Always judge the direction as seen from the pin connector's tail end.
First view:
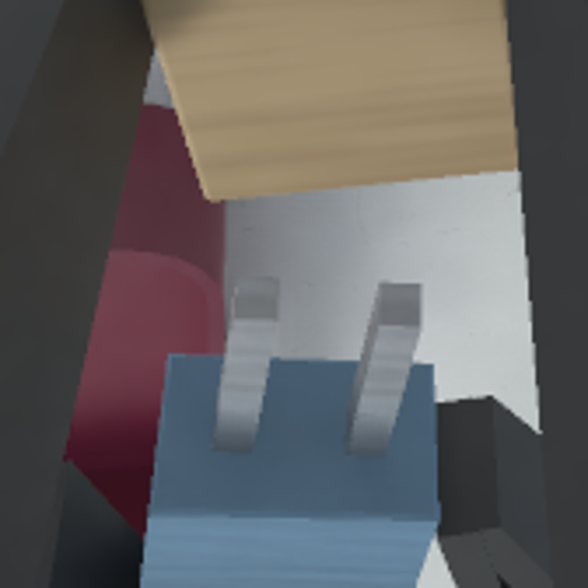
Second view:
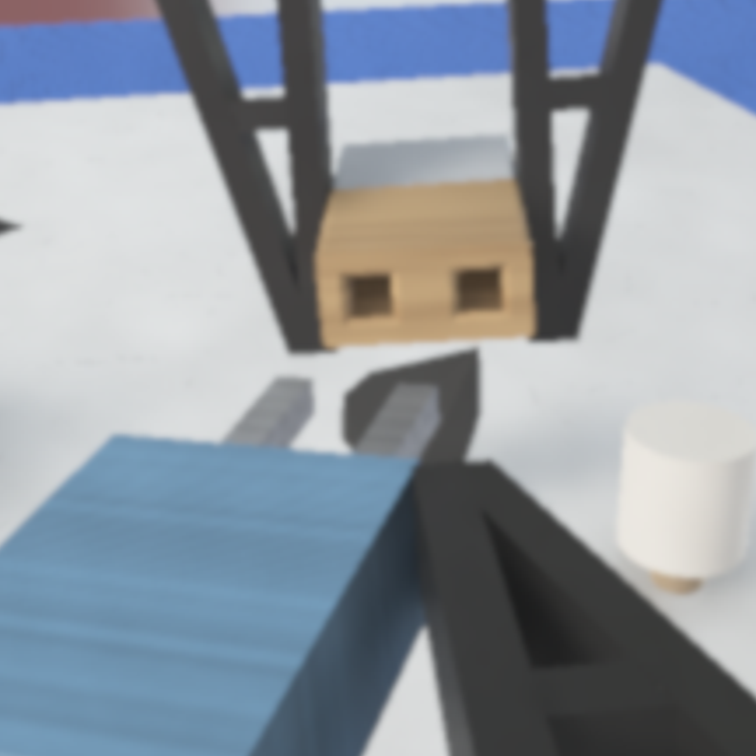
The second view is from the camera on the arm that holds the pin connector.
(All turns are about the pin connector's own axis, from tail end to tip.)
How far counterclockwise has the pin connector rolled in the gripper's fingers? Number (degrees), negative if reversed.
0
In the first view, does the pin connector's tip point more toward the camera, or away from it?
Toward
